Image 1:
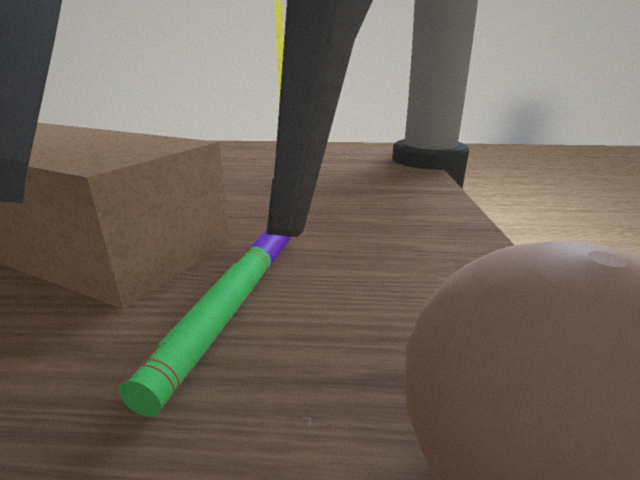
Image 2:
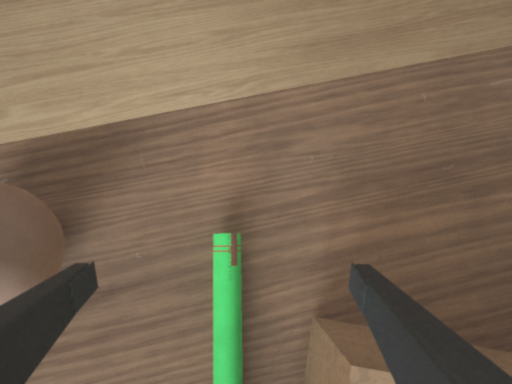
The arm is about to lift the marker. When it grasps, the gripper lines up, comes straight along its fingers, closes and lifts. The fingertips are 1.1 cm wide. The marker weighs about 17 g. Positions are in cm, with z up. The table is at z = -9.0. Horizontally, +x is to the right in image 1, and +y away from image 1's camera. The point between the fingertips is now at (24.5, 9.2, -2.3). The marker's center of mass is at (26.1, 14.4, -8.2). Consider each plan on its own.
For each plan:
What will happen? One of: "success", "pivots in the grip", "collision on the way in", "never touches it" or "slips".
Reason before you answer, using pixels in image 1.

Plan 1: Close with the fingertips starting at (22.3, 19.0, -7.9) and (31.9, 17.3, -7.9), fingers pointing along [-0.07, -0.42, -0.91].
Open fingertips: (187, 242) and (345, 255)
Their height above the table: 1.1 cm
Way in: a finger hits the box at (193, 139).
Answer: collision on the way in

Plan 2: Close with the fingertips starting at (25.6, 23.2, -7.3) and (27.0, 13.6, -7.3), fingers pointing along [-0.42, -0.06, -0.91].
Open fingertips: (251, 208) and (248, 280)
Their height above the table: 1.7 cm
Way in: clear.
The fingers overlap it by 0.2 cm from their tips.
They meet a corner or a slope.
That's too steep for friction to hold.
Answer: slips
